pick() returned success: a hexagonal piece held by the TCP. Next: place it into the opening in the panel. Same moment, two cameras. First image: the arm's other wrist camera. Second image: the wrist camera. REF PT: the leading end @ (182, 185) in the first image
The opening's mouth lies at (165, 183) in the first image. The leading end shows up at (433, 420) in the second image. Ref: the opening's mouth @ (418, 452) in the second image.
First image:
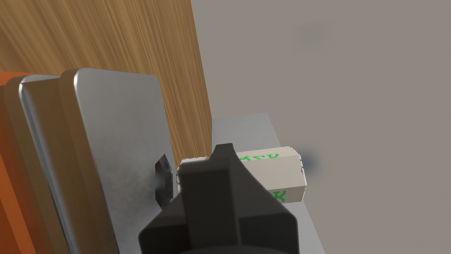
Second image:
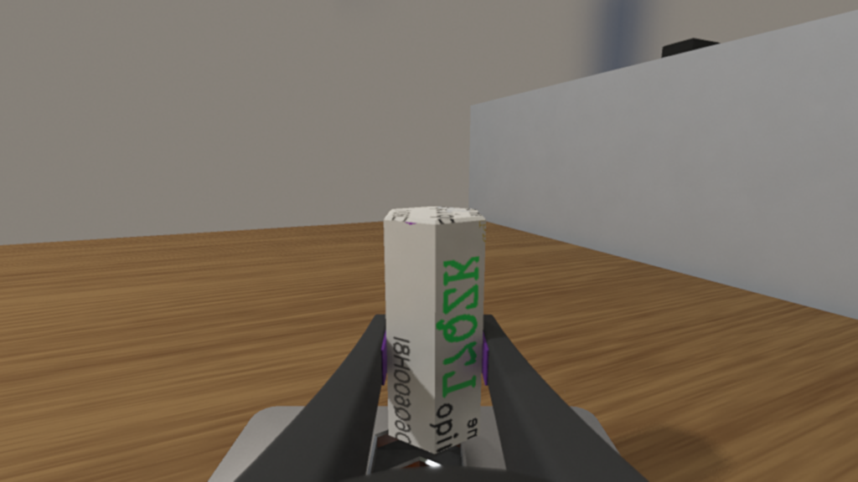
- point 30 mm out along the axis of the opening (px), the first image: (207, 178)
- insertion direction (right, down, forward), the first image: [-0.99, 0.12, 0.03]
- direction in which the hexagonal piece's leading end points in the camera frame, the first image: [-0.99, 0.12, 0.03]
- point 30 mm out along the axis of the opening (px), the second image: (417, 383)
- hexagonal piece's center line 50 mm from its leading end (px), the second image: (434, 302)
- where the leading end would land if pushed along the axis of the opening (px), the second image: (433, 443)
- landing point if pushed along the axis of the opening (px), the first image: (168, 187)

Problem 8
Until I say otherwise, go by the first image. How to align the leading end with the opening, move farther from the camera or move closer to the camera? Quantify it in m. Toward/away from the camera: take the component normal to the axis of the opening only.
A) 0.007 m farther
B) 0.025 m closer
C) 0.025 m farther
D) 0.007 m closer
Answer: D

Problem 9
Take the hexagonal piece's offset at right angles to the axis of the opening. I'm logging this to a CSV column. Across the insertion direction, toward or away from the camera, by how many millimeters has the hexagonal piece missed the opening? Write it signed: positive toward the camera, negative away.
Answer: -7

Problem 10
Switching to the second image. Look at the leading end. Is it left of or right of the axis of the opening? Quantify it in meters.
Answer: right, 0.006 m

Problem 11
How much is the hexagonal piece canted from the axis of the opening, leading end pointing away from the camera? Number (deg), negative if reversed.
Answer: 0
